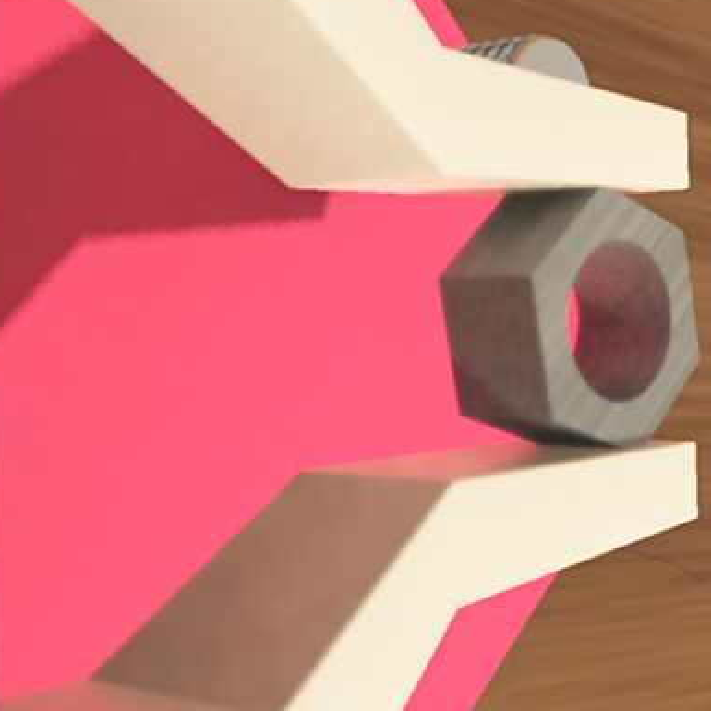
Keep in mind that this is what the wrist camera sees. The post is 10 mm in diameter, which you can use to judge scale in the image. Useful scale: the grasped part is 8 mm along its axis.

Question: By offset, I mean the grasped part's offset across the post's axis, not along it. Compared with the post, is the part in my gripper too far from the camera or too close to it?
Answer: It's too close to the camera.

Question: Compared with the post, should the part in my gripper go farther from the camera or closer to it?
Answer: It should go farther from the camera.

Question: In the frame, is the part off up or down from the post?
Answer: down

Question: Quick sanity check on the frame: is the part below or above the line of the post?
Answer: Below

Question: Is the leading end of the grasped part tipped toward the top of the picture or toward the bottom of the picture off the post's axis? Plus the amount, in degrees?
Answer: up, 1°

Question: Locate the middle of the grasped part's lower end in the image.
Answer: (526, 320)

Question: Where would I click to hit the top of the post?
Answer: (554, 95)

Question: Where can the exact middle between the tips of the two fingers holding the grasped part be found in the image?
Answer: (615, 316)

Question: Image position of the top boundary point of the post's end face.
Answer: (549, 35)

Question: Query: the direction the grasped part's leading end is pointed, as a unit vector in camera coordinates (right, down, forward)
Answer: [-0.82, 0.01, 0.58]

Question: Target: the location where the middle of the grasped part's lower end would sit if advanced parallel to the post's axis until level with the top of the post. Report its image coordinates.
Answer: (432, 321)

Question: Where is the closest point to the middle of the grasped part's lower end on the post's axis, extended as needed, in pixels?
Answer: (645, 83)
